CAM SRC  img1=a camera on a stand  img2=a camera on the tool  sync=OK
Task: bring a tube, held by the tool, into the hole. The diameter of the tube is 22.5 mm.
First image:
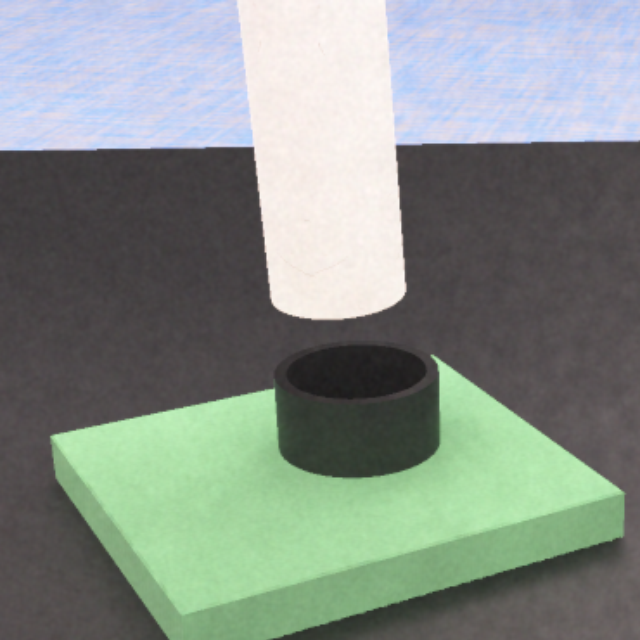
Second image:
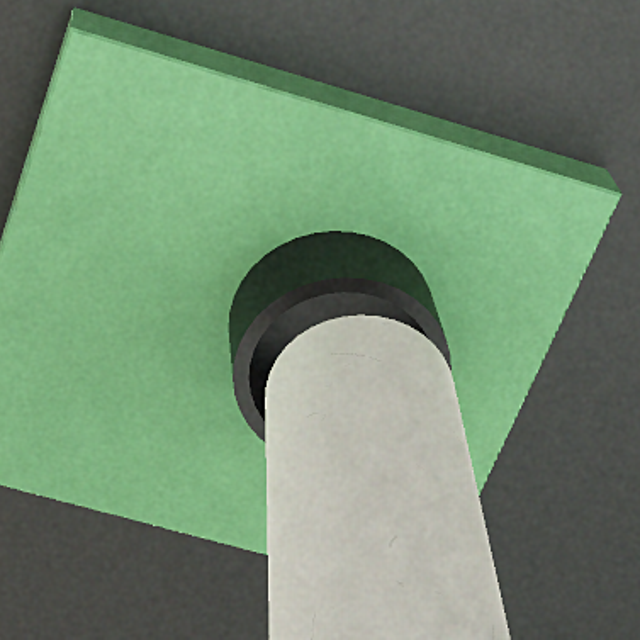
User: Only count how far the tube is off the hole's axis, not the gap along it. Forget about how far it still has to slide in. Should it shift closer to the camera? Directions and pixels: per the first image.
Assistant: Yes
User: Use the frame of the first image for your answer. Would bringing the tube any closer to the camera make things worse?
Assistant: No
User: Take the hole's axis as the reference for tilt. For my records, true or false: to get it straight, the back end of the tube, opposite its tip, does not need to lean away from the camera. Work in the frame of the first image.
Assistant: False
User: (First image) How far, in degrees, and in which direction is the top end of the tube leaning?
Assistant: 2° to the left
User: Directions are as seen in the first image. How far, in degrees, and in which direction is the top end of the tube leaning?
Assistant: 2° to the left
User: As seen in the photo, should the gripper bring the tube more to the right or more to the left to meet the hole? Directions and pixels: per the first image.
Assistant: It should bring it more to the right.
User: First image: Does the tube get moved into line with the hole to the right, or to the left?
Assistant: right
